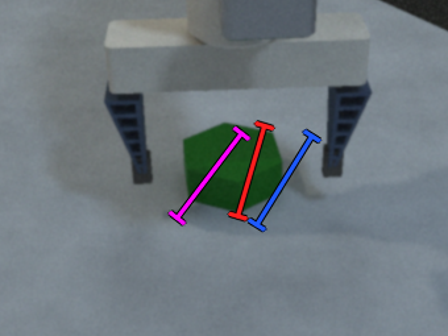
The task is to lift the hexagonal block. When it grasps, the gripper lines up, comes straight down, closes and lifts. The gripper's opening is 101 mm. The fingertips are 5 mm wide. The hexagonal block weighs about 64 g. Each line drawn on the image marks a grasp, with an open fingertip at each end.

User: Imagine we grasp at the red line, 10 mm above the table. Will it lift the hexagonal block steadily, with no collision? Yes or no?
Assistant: Yes
